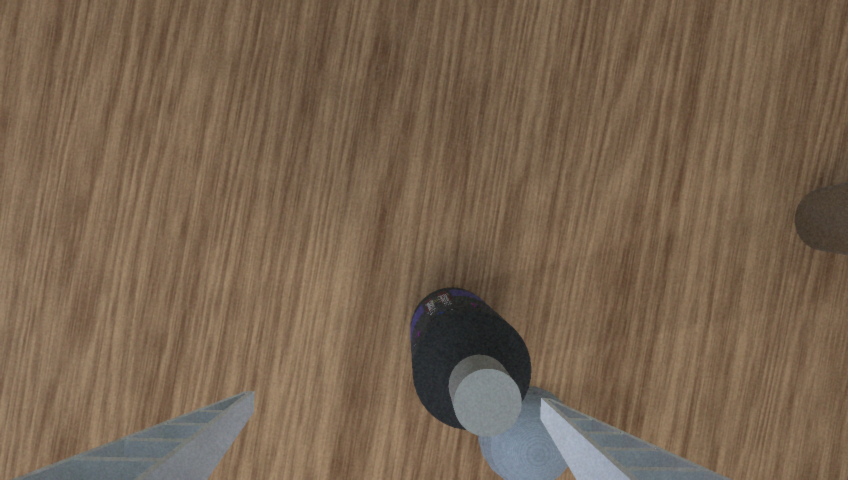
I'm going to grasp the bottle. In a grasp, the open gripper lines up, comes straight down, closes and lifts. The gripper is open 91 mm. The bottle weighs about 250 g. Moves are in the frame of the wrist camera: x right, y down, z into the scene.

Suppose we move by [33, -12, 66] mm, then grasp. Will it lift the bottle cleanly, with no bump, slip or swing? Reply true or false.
false

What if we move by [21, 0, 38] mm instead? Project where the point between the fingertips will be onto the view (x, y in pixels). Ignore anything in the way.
[457, 373]

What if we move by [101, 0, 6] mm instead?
[705, 398]

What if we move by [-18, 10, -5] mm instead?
[339, 444]
